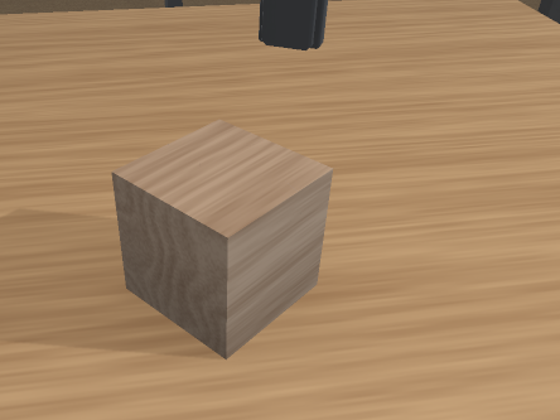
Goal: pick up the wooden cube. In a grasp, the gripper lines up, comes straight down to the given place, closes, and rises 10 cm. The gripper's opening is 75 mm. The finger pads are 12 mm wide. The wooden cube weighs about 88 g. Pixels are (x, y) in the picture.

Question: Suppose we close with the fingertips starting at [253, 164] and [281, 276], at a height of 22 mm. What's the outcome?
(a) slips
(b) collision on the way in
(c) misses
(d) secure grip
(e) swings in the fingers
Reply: b
